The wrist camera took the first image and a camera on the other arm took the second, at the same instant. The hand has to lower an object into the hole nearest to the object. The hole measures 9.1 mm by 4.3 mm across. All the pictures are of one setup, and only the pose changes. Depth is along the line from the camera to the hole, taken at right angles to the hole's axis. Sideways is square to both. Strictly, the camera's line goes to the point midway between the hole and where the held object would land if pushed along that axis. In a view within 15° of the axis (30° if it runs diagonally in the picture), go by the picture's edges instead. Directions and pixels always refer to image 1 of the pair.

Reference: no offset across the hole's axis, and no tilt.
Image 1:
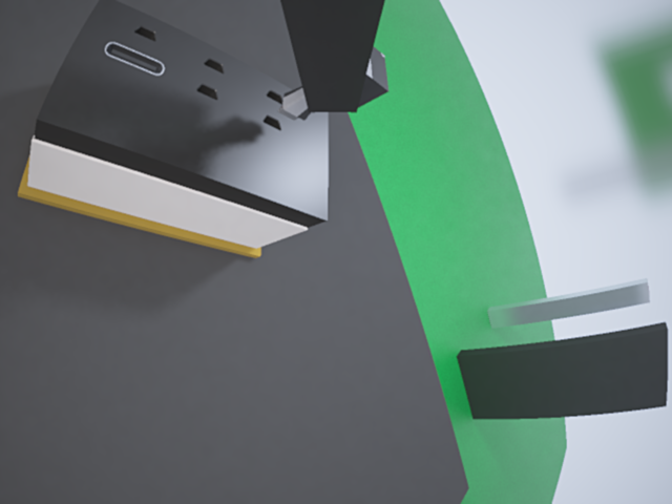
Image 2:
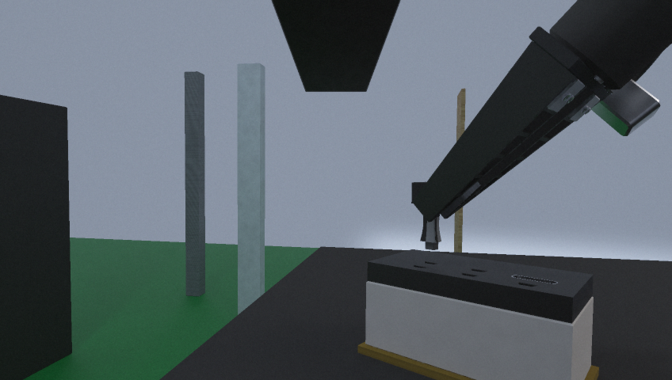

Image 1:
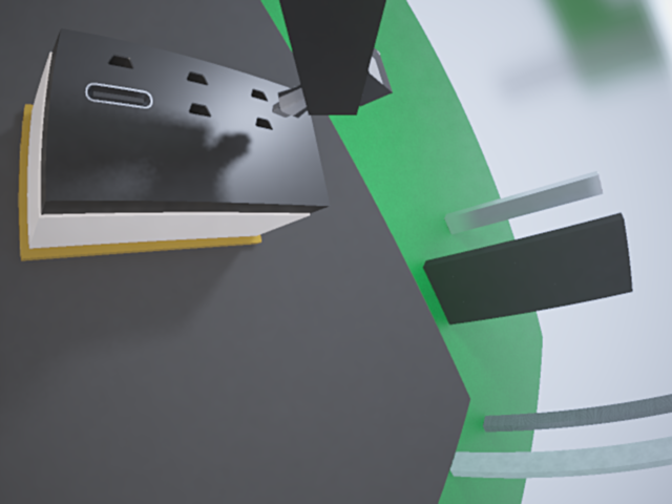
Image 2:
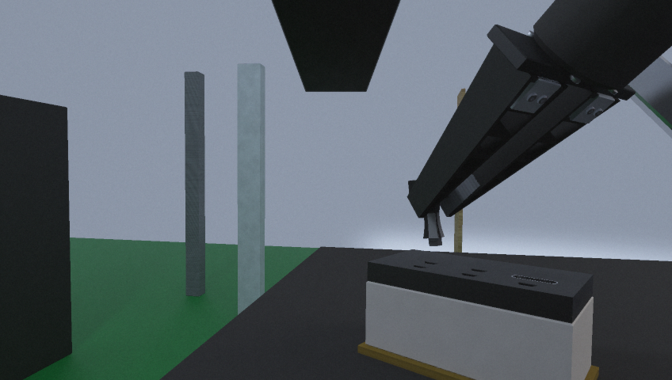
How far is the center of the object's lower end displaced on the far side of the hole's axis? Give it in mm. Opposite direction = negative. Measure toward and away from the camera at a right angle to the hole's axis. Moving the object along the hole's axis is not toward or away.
-2
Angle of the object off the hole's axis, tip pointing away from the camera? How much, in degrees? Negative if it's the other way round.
-6
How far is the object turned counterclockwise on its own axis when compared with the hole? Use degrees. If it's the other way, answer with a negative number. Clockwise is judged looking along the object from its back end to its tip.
0
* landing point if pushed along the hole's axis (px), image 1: (259, 123)
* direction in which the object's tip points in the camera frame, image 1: [-0.83, 0.23, 0.51]
